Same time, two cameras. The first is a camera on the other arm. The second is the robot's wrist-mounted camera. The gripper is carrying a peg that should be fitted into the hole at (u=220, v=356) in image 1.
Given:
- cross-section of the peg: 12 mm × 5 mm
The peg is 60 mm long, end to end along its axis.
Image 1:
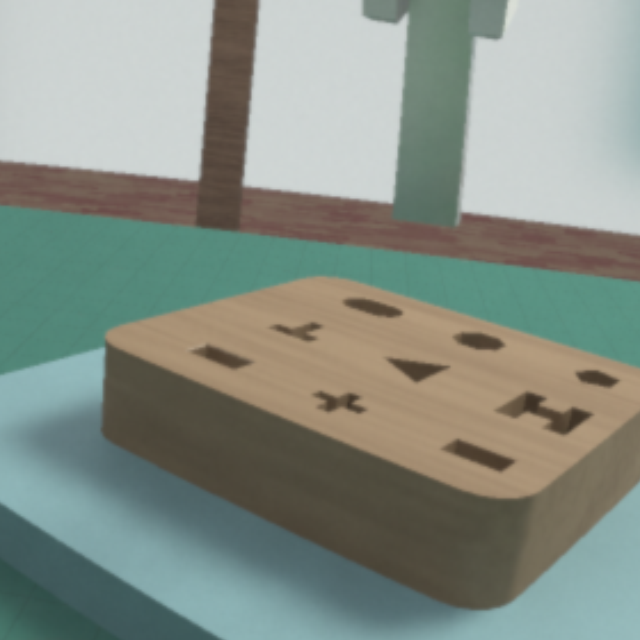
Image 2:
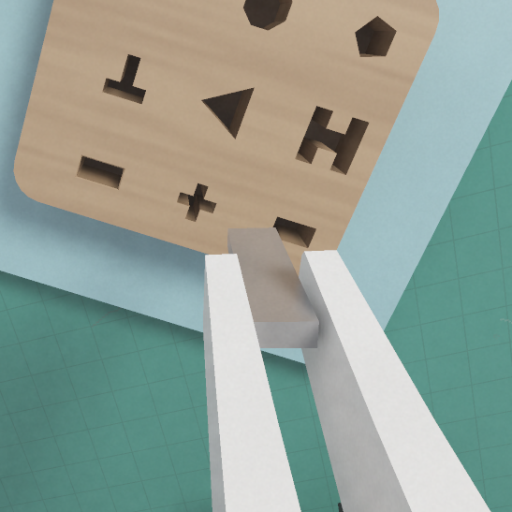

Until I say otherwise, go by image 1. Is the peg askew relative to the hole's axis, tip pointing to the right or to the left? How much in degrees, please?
1.8 degrees right
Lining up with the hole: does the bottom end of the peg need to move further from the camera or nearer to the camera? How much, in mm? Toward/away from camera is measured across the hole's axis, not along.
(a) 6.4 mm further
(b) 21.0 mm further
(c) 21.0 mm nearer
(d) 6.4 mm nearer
b
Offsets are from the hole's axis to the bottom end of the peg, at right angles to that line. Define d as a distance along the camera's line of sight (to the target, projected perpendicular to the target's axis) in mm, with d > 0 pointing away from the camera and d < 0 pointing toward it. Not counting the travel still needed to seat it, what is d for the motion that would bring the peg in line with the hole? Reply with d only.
21.0
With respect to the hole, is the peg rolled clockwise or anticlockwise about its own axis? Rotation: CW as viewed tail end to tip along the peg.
anticlockwise
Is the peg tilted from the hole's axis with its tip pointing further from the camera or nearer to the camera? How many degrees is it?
1.3 degrees nearer
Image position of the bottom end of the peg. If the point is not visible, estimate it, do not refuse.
(426, 221)
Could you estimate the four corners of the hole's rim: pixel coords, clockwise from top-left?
(186, 350), (207, 343), (254, 362), (233, 368)
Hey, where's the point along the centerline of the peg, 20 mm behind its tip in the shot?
(435, 113)
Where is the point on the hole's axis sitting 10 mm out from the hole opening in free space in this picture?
(224, 312)
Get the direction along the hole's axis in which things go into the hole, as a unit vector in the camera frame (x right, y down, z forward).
[-0.08, 0.96, 0.27]
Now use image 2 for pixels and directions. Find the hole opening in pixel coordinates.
(99, 172)
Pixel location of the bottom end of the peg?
(251, 237)
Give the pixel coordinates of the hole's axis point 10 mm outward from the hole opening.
(97, 179)
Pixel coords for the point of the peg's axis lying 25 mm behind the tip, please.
(261, 269)
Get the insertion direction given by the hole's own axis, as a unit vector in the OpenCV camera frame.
[0.09, -0.36, 0.93]
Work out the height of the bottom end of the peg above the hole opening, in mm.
38.8
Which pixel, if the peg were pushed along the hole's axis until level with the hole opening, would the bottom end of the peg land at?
(235, 200)
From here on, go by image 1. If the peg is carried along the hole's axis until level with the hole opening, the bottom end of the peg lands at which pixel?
(398, 414)
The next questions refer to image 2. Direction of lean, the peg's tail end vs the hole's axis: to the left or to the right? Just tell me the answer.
left
